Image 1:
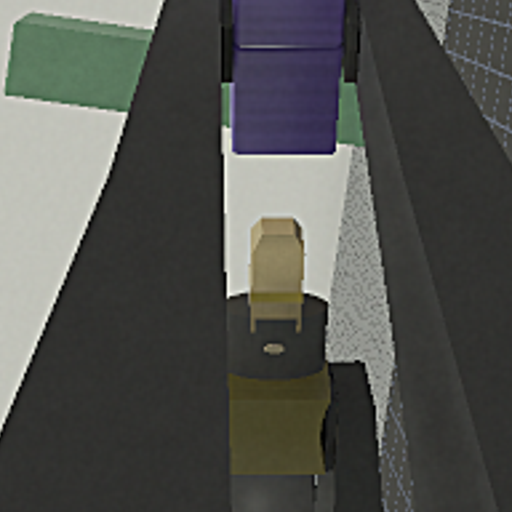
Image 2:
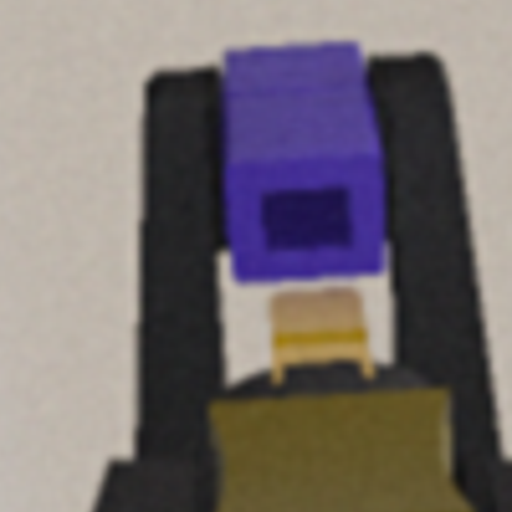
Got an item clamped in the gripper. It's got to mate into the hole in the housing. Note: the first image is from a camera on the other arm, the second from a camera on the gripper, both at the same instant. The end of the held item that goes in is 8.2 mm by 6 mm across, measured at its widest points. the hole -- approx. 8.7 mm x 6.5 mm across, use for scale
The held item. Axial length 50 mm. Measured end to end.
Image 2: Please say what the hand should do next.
It's lined up and straight, so guide it straight in.

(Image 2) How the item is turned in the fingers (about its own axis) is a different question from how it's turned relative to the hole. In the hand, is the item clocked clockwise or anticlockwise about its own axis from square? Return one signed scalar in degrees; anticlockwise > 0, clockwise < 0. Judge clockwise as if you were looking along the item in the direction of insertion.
4.4

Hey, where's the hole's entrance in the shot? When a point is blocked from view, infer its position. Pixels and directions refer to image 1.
(281, 126)

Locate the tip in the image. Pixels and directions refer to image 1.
(278, 225)

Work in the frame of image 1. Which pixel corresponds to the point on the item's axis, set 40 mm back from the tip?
(271, 400)

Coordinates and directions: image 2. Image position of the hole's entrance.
(306, 220)

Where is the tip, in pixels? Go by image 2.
(314, 307)

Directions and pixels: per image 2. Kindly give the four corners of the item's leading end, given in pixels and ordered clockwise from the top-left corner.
(285, 290), (342, 286), (343, 323), (287, 327)

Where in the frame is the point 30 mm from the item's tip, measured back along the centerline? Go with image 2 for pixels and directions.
(331, 470)

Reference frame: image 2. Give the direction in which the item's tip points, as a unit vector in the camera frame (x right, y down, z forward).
[0.00, -0.49, 0.87]

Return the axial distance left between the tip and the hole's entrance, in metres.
0.0195 m

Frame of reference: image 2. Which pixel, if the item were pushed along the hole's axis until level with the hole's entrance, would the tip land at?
(306, 220)

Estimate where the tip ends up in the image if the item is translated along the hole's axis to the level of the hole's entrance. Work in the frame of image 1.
(281, 127)
